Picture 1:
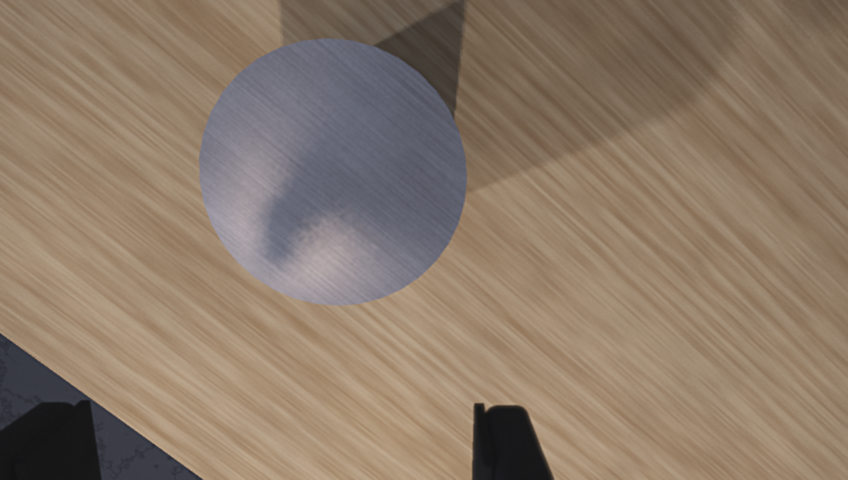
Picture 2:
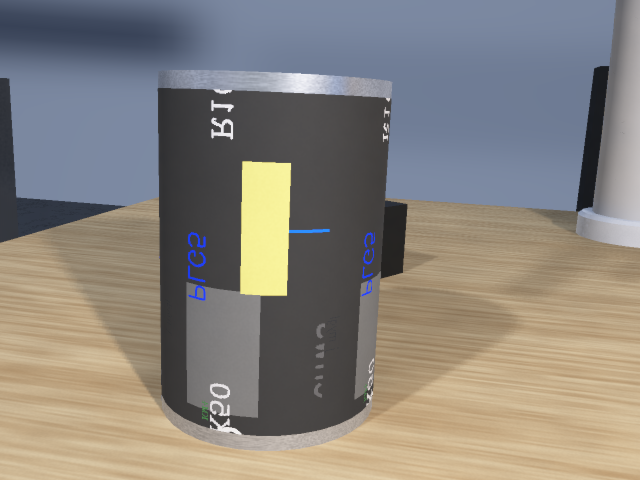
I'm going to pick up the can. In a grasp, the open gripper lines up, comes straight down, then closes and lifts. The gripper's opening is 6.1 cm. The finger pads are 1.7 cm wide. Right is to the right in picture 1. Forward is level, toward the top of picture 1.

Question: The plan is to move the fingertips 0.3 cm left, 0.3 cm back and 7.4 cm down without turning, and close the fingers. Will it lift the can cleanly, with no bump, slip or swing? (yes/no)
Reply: no

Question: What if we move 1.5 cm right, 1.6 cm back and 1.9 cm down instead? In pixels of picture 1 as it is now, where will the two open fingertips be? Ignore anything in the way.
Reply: (236, 464) and (540, 467)
